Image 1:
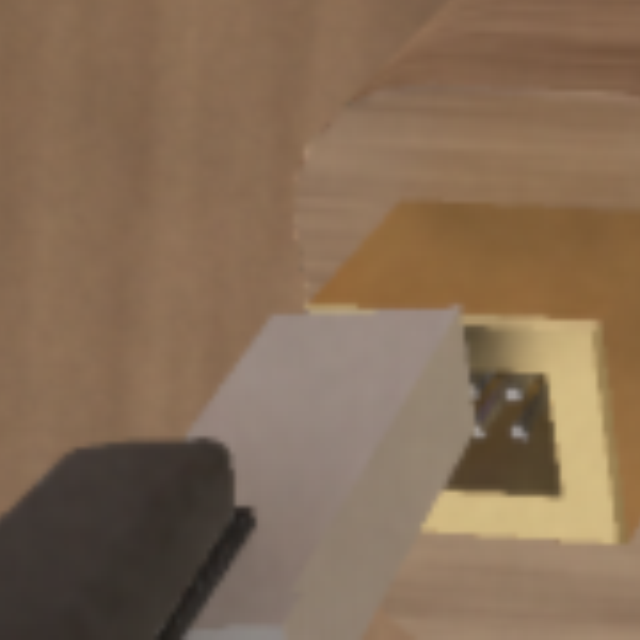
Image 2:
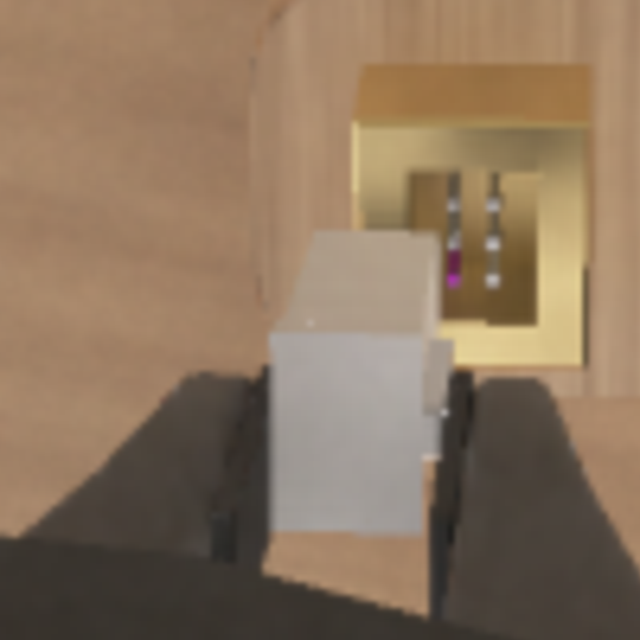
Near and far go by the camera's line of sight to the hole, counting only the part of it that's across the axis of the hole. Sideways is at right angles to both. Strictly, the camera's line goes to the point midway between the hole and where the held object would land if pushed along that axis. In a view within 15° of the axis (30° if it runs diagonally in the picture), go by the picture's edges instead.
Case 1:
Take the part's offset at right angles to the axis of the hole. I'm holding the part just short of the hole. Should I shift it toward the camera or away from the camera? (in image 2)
I should shift it toward the camera.
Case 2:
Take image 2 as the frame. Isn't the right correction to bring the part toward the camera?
Yes
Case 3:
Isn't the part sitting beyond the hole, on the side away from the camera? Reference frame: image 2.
Yes
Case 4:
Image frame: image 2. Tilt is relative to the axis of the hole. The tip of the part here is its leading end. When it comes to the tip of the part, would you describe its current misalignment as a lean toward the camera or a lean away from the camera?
Away
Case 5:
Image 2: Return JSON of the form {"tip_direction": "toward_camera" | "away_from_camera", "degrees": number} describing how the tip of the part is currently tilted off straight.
{"tip_direction": "away_from_camera", "degrees": 8}
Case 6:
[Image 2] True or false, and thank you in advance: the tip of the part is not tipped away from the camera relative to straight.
False
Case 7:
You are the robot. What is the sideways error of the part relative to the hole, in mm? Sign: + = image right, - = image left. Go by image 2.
-5.4 mm
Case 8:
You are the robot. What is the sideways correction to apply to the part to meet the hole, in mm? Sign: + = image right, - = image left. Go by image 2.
+5.4 mm
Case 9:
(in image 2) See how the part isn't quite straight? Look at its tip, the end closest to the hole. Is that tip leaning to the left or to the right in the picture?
Right
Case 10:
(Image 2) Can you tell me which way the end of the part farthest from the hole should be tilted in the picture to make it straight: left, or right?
Right
